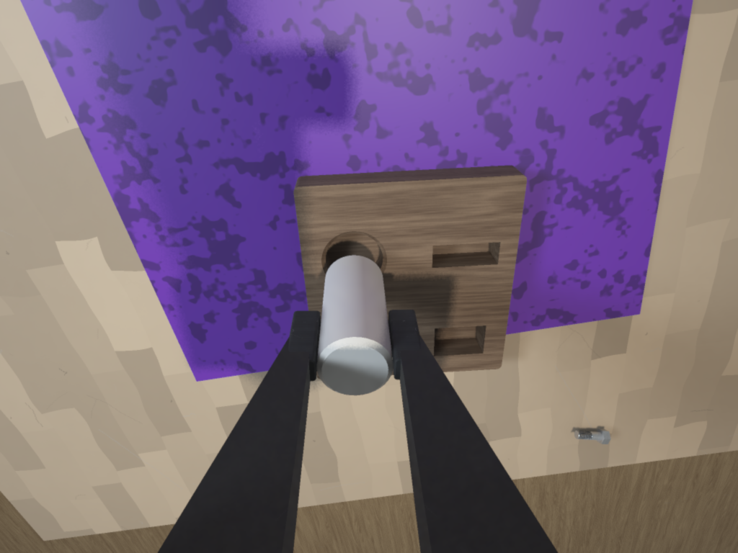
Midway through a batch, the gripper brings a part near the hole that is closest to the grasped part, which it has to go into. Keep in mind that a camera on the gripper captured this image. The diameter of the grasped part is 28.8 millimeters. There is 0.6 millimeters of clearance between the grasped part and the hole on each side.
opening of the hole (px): (354, 261)
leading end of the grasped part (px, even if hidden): (354, 278)
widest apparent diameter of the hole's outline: 58 px
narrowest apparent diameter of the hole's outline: 51 px
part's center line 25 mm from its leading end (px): (354, 306)
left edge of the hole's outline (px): (325, 262)
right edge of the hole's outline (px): (383, 260)
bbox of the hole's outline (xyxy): [325, 234, 383, 286]
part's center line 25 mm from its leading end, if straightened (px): (355, 306)
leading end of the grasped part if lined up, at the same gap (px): (354, 271)
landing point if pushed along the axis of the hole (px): (353, 268)

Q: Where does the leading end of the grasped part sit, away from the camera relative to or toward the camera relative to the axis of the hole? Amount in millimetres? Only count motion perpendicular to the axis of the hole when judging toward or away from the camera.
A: 4.4 mm away

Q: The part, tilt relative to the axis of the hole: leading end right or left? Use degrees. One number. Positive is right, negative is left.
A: 1

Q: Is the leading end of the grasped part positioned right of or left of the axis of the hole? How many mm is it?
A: 0.4 mm left
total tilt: 1°
